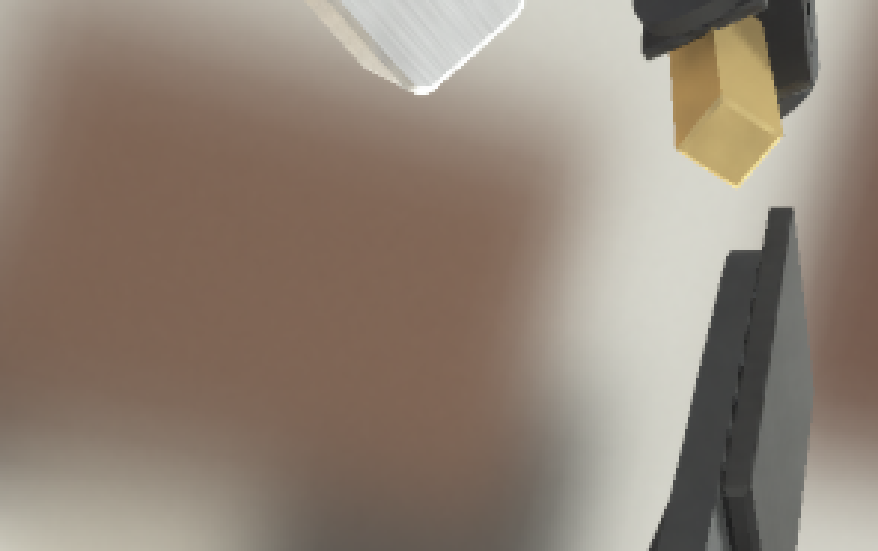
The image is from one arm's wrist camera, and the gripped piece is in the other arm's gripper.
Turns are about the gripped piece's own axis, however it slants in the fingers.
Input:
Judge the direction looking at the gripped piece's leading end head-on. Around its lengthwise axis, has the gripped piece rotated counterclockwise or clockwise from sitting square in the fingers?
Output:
counterclockwise
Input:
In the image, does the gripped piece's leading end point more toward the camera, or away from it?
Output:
toward
